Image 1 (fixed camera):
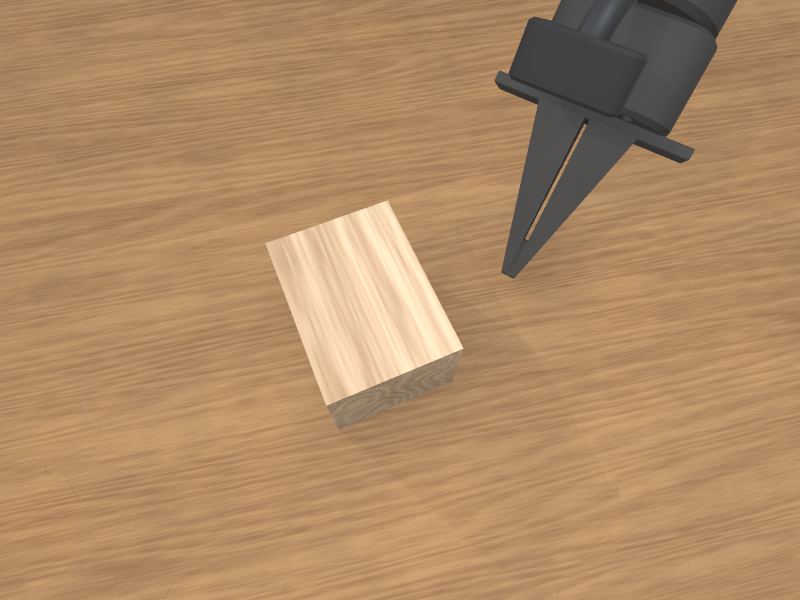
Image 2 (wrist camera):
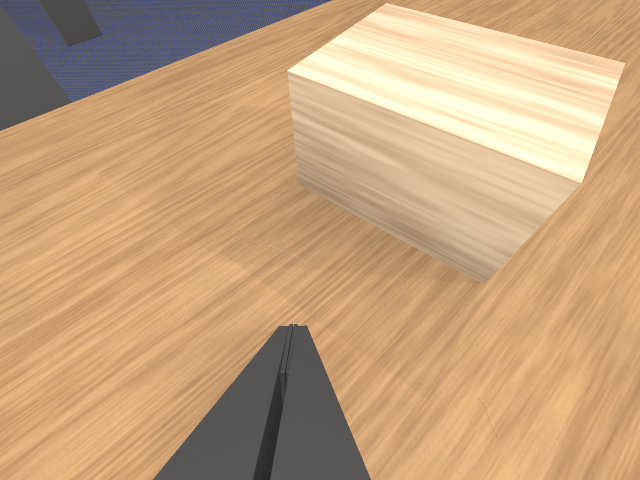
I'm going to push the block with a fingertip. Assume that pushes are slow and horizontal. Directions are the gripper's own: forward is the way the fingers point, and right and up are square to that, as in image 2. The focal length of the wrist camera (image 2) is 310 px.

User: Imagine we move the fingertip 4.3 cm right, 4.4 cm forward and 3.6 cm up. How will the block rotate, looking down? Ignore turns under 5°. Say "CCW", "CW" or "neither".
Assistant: neither

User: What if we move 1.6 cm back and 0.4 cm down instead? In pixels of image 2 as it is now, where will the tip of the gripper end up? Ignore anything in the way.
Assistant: (289, 383)
